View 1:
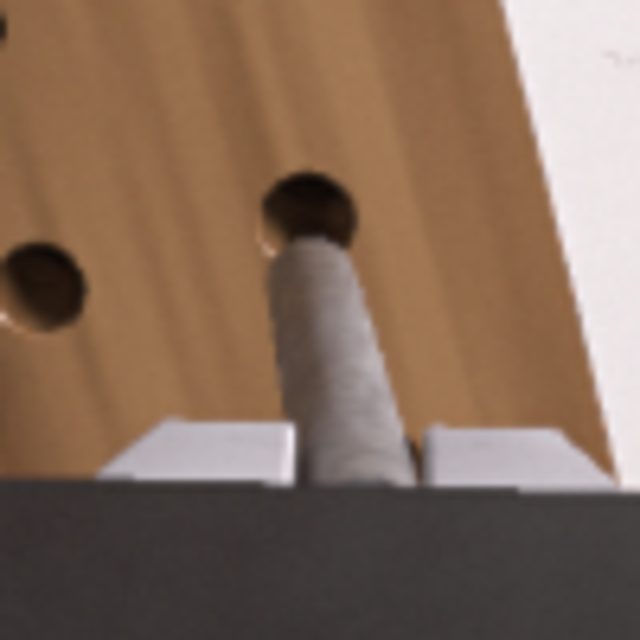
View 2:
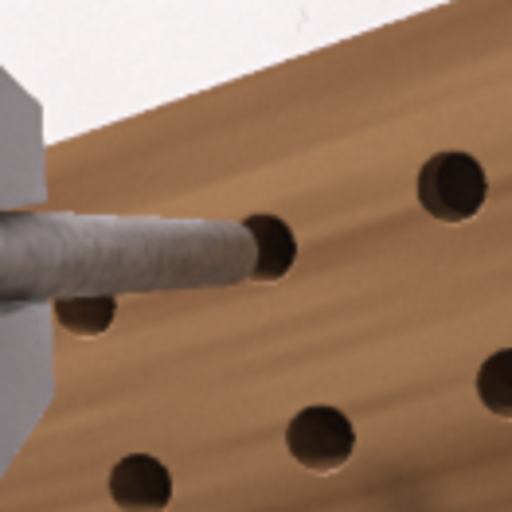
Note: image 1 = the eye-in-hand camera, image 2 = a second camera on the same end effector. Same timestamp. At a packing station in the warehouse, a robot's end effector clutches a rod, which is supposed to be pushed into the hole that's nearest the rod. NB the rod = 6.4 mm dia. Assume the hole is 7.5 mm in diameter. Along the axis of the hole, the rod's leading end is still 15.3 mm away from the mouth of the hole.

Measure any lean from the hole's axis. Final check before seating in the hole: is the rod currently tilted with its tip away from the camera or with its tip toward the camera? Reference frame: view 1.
It is tilted with its tip 5.1° away from the camera.

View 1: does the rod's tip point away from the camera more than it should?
yes
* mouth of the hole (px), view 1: (306, 220)
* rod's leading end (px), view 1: (311, 283)
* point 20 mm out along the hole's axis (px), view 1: (297, 303)
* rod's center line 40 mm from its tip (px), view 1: (347, 452)
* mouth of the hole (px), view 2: (262, 249)
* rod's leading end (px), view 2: (226, 253)
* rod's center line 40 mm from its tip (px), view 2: (41, 256)
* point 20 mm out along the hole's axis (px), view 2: (213, 265)
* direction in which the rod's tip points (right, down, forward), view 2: [0.48, 0.07, 0.88]
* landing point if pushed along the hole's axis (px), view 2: (262, 241)
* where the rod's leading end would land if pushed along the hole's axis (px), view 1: (316, 221)

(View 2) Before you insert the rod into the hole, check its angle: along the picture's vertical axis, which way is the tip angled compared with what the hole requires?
Down

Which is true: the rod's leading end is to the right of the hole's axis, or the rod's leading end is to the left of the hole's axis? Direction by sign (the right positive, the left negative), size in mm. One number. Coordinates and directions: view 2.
0.0

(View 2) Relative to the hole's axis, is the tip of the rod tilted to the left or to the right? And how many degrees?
right, 5.0°
